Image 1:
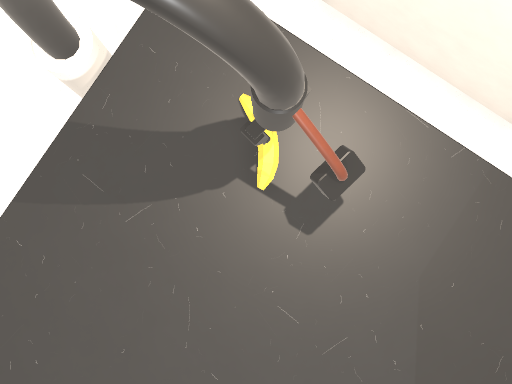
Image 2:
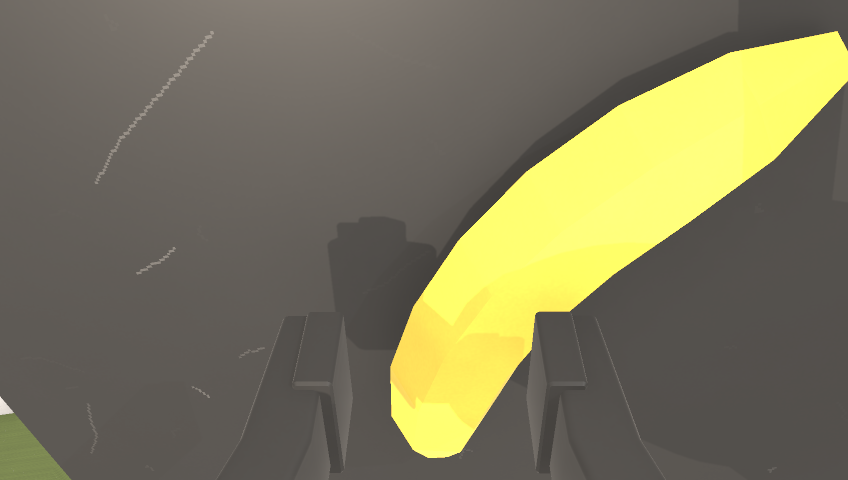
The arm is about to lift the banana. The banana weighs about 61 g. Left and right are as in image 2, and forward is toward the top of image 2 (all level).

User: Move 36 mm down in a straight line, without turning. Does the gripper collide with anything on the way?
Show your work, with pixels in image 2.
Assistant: Path of the gripper's tip: [439, 357] to [438, 248]
Height above the table: 34 mm to -1 mm
After 9 mm, a finger hits the banana at [529, 313].
Answer: Yes.
